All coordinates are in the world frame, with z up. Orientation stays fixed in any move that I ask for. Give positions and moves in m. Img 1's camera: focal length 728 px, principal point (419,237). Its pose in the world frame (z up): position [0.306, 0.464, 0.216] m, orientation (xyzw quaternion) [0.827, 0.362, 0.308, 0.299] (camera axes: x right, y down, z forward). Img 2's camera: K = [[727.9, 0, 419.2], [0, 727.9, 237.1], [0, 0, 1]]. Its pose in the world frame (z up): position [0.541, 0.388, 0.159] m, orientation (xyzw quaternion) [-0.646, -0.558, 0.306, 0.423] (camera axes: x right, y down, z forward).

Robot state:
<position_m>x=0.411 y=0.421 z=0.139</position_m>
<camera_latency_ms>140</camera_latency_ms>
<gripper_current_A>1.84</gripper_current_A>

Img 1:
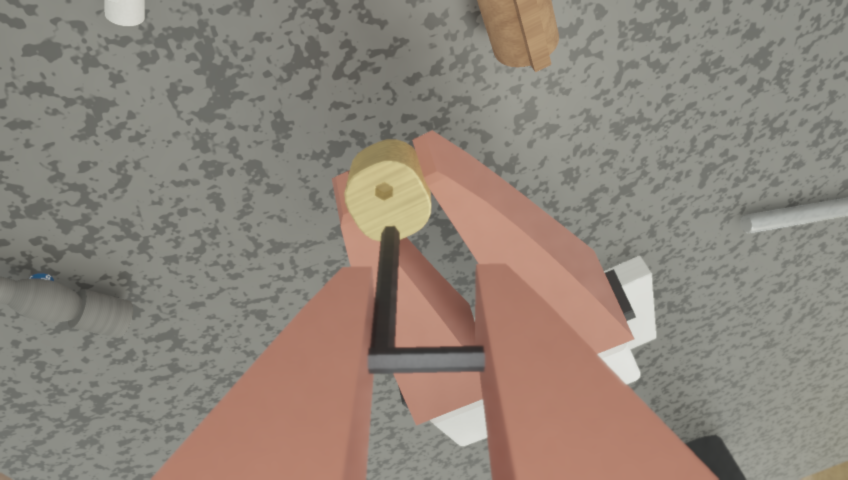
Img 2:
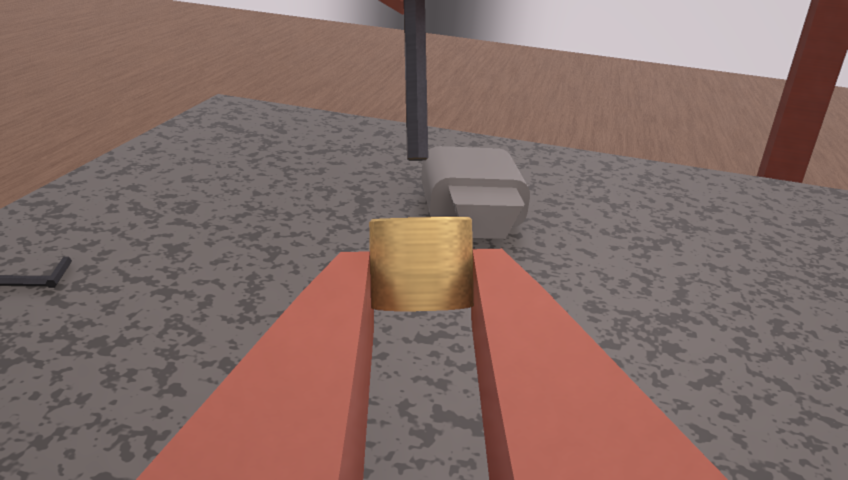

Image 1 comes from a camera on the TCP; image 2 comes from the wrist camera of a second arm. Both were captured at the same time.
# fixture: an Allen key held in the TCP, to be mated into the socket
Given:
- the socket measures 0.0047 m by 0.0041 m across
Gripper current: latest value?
1.84 A

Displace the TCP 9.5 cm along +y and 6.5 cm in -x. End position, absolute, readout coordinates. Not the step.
x=0.346 y=0.516 z=0.139
